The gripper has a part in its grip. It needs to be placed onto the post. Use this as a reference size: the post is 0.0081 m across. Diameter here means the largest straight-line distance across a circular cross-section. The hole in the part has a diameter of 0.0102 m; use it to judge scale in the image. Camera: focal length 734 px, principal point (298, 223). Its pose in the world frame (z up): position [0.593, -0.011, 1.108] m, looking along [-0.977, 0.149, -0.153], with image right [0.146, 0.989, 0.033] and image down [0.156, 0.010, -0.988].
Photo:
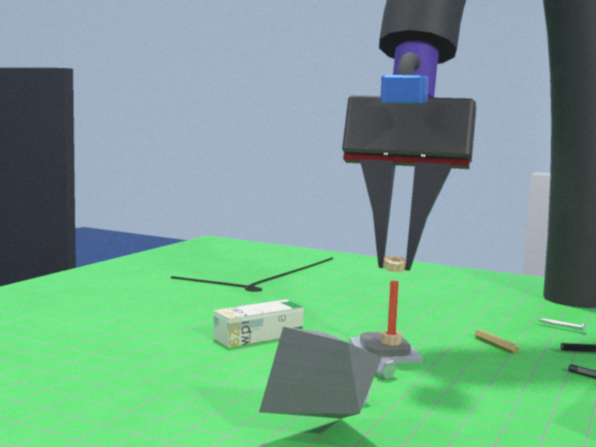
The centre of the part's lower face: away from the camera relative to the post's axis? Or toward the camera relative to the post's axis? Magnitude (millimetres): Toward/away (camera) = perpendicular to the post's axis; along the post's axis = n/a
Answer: Can't tell exactly from this view: probably between 12 mm toward and 5 mm away. I'd look again from closer, or from another side.
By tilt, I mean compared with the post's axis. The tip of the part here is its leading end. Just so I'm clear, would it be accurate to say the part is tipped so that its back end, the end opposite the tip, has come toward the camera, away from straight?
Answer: Yes
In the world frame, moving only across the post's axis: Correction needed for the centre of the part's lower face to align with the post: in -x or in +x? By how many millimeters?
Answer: Hard to tell from this view: probably between 5 mm -x and 6 mm +x. I'd look again from closer, or from another side.
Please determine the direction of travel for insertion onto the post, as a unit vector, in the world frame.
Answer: [0.00, 0.00, -1.00]
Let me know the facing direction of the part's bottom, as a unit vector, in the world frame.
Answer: [-0.20, -0.01, -0.98]
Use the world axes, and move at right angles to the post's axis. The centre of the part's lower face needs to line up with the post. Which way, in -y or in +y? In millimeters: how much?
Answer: 2 mm +y
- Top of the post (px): (394, 281)
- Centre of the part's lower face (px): (393, 268)
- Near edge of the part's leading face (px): (393, 272)
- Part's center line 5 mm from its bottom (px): (394, 263)
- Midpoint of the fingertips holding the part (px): (394, 269)
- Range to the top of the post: 67.3 cm
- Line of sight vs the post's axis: 77.1 degrees
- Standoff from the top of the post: 13 mm
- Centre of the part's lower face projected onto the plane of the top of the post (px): (393, 282)
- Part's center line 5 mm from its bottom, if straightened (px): (394, 262)
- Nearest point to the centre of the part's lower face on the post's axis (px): (395, 267)
